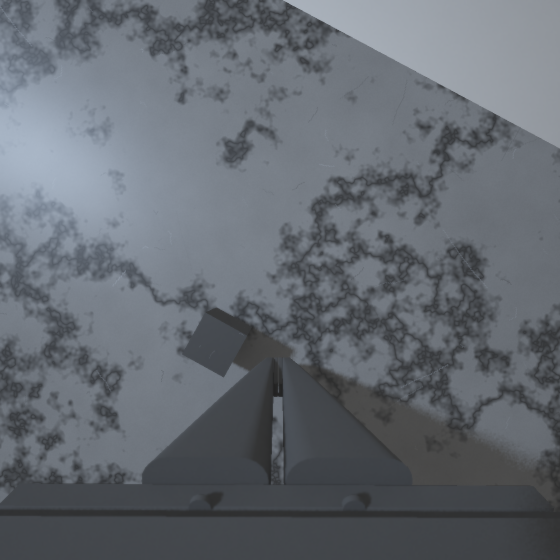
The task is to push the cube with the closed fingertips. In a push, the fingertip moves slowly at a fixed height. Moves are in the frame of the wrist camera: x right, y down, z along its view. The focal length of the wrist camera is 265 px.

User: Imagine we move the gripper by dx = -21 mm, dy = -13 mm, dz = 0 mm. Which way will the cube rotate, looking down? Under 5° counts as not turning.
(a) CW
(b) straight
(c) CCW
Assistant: c
